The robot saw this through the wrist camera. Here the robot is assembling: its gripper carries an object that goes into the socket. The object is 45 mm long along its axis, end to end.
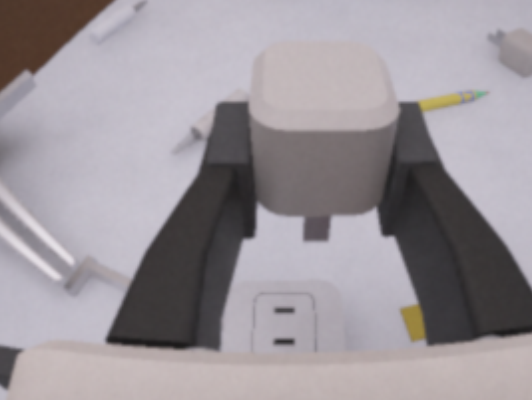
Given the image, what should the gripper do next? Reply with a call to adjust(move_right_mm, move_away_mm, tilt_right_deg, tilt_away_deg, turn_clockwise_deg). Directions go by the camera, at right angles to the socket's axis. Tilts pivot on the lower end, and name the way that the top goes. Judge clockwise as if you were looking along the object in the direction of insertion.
adjust(-8.2, 0.0, 0, 0, 0)
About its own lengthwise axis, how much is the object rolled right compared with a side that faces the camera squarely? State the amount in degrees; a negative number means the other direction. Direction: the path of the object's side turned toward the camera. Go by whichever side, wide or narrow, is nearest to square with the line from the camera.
5
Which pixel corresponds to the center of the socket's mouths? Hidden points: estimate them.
(284, 325)
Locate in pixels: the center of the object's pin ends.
(314, 220)
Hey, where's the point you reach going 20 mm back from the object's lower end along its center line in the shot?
(318, 164)
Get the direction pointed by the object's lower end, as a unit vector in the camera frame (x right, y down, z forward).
[0.01, 0.74, 0.68]
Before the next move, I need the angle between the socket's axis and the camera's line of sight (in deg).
26
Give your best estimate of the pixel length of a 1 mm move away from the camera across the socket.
2.5
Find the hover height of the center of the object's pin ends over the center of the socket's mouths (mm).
61.7
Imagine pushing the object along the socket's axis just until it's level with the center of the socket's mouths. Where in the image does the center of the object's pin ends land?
(307, 326)
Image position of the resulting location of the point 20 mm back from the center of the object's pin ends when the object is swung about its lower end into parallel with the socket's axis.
(318, 164)
